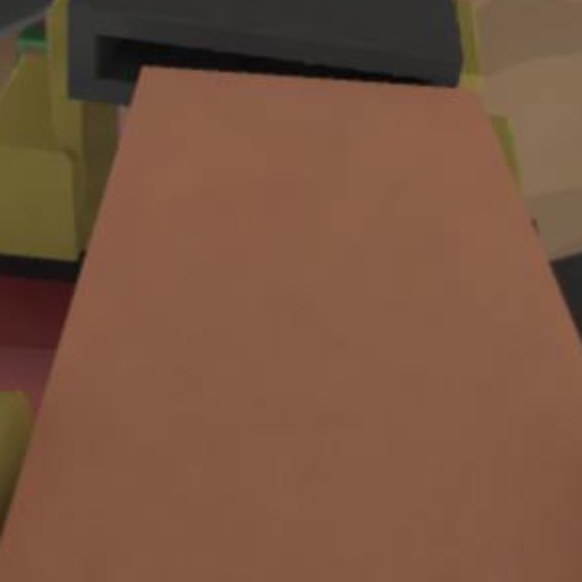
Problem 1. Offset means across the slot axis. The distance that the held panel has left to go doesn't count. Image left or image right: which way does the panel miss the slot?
Image right

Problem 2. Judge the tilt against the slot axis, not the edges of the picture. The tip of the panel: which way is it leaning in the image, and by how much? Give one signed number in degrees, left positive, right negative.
5°

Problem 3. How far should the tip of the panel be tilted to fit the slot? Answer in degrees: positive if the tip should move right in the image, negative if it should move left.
+5°
